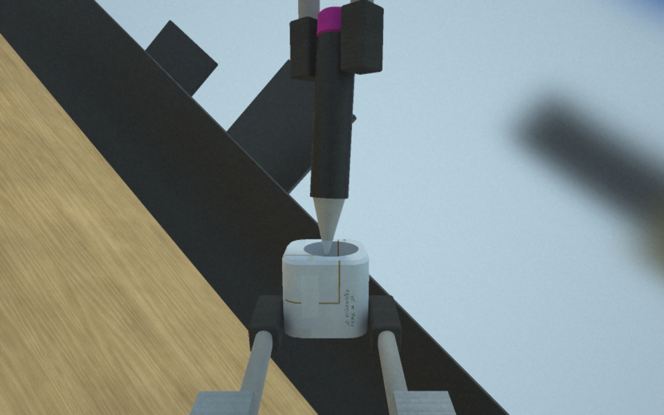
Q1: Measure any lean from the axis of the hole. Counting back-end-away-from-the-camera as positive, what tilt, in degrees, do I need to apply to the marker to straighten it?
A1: -5 degrees
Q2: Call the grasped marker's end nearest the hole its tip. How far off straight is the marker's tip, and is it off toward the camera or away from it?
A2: 5°, toward the camera
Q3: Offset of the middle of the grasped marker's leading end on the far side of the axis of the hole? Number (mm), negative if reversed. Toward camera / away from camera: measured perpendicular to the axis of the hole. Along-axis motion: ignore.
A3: -8.4
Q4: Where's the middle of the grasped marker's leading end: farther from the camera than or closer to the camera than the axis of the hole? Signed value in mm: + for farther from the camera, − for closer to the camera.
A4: -8.4
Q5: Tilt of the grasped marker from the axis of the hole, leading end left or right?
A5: Left
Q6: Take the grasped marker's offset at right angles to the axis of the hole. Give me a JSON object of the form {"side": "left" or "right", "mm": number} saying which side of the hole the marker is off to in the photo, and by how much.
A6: {"side": "left", "mm": 1.9}
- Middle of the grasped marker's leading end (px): (326, 253)
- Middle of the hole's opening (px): (331, 248)
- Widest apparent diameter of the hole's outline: 55 px
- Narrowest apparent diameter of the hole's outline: 16 px
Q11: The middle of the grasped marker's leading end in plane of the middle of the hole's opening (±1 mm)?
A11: Yes
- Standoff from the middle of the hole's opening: 0.2 mm
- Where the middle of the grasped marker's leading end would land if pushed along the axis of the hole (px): (326, 254)
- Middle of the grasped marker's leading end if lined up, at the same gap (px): (331, 247)
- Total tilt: 6 degrees
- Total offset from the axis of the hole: 8.6 mm
